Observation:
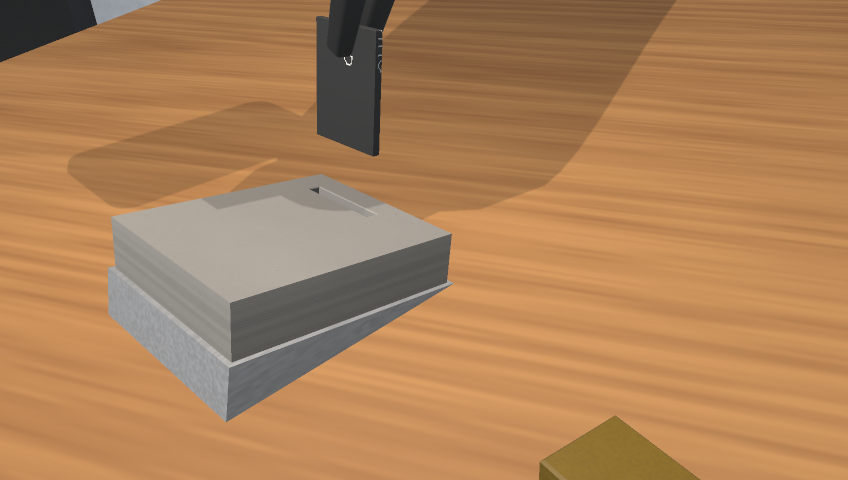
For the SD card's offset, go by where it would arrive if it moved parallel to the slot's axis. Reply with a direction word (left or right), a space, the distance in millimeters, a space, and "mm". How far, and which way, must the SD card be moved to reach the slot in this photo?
left 1 mm

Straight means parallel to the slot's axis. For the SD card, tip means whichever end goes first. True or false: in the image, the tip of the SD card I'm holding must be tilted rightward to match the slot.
False

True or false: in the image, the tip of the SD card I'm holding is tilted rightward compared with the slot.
True

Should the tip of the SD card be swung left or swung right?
It should be swung left.
